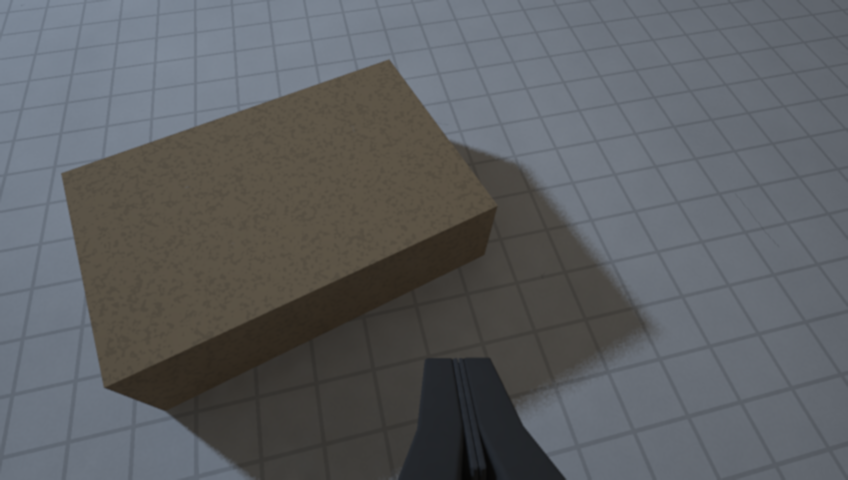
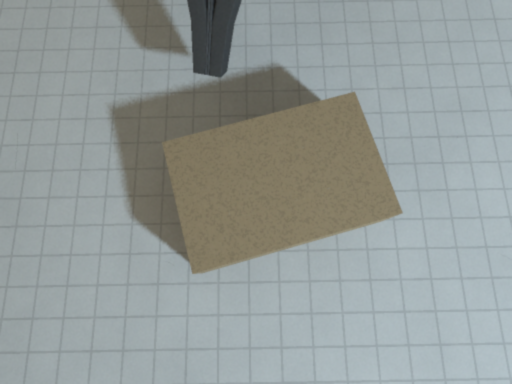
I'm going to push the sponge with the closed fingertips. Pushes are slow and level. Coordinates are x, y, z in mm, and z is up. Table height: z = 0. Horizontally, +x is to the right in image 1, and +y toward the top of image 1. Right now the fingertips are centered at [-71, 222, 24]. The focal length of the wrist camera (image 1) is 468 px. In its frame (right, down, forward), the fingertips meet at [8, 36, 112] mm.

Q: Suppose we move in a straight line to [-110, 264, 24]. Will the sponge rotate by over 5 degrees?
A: No.

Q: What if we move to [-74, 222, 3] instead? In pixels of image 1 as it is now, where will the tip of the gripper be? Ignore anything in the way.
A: [438, 404]

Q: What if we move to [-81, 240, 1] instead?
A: [413, 346]

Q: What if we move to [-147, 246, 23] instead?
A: [162, 297]

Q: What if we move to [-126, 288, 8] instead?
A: [282, 199]

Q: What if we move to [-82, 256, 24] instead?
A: [410, 263]

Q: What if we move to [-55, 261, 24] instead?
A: [508, 247]
